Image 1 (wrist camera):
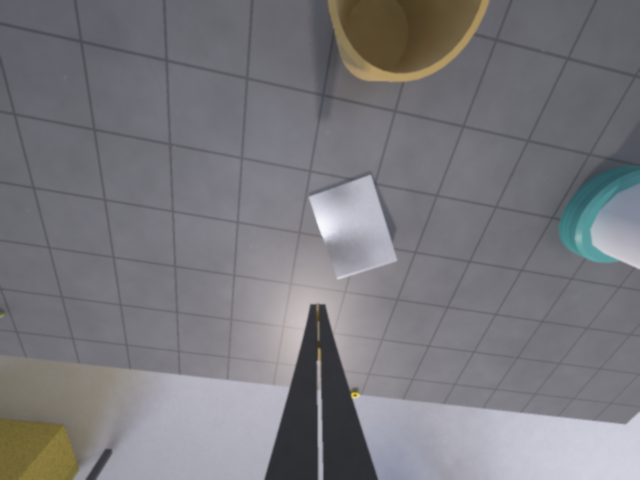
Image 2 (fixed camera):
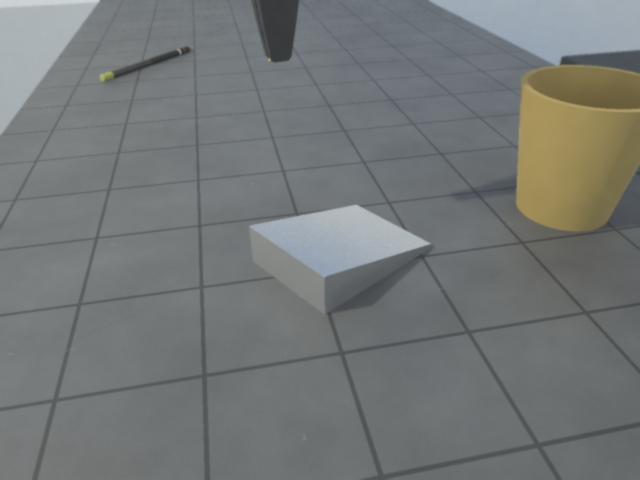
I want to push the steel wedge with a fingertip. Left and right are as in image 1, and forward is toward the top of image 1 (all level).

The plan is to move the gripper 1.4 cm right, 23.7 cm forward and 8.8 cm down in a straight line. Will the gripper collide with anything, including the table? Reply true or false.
true
